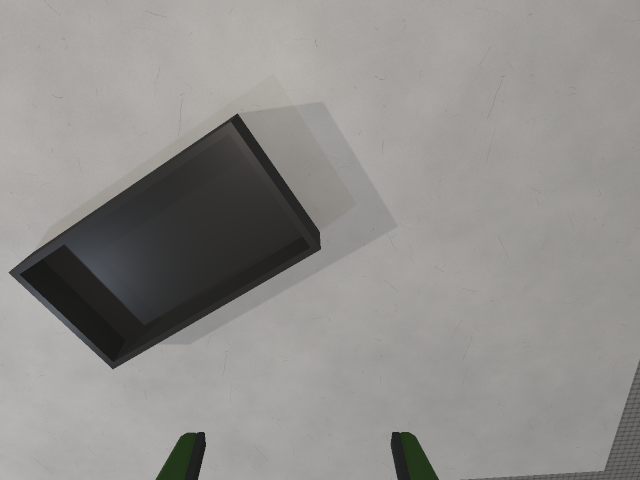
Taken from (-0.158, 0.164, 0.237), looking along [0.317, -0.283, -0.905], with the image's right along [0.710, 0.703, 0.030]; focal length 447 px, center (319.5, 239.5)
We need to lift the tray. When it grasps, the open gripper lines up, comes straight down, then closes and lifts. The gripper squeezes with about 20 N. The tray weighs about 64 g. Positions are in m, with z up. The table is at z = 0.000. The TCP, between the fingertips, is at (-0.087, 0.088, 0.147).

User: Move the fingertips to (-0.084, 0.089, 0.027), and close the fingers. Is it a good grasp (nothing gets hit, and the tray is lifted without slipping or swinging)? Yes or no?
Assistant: No

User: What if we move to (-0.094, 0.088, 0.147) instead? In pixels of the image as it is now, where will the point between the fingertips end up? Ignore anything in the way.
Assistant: (280, 425)

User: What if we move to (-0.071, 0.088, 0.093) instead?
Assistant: (328, 345)

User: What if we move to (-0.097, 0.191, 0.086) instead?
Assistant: (493, 110)
